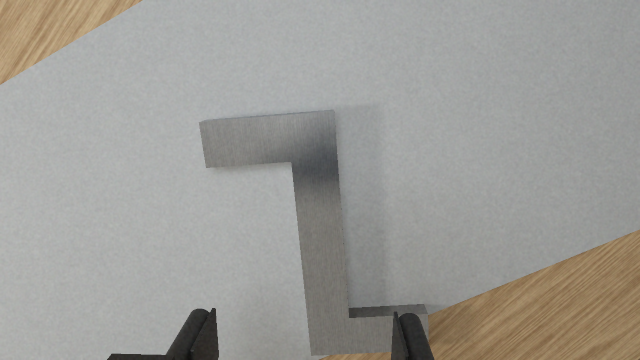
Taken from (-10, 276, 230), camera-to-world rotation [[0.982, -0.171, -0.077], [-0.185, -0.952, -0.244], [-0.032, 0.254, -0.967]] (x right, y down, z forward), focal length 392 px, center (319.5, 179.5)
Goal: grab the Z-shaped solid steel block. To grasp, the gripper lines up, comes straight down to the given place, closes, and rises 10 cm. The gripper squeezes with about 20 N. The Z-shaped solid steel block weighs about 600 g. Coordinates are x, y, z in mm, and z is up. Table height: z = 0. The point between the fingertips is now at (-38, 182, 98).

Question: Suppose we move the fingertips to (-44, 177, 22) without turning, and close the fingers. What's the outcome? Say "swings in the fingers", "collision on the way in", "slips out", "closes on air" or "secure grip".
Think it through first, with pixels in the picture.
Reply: Open fingertips: (246, 259) and (363, 261)
Their height above the table: 22 mm
Way in: clear.
Between the pads: nothing. They close 11 mm short of it.
Answer: closes on air

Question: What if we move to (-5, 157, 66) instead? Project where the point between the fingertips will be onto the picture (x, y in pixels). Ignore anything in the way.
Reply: (387, 326)

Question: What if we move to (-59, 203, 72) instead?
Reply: (253, 264)

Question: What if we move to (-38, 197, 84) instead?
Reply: (299, 280)

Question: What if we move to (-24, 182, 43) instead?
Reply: (339, 263)

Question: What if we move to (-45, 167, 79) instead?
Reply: (299, 338)

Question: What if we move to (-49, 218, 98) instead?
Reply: (257, 254)

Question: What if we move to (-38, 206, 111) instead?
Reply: (288, 300)

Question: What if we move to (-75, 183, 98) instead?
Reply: (212, 346)
